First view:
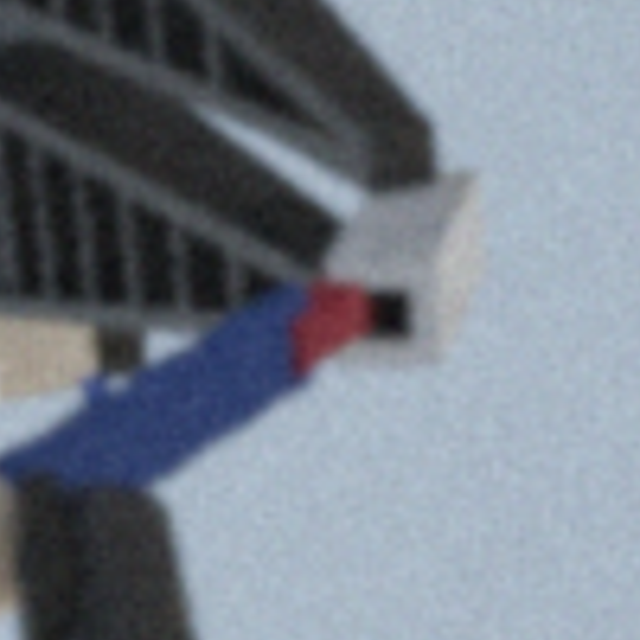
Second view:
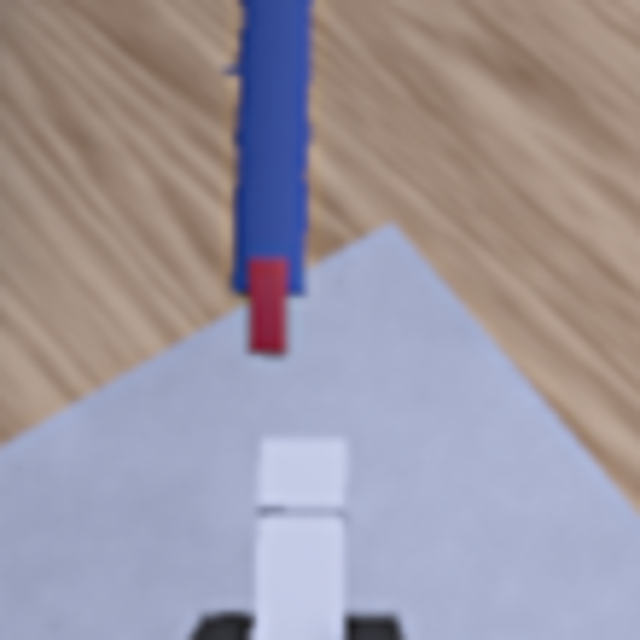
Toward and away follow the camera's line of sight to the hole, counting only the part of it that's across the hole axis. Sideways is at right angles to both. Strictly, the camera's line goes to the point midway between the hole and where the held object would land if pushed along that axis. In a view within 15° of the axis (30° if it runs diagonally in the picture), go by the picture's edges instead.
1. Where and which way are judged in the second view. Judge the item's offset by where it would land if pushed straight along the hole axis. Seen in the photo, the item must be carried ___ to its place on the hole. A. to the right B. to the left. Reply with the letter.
A

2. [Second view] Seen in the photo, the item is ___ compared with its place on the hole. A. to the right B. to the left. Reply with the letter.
B

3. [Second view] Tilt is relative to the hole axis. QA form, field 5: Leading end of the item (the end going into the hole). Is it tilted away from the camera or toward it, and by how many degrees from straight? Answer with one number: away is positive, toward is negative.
19.7°

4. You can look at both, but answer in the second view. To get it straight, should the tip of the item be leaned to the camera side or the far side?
Lean it 19.7° to the camera side.

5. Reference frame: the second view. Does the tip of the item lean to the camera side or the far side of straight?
It leans to the far side, by 19.7°.
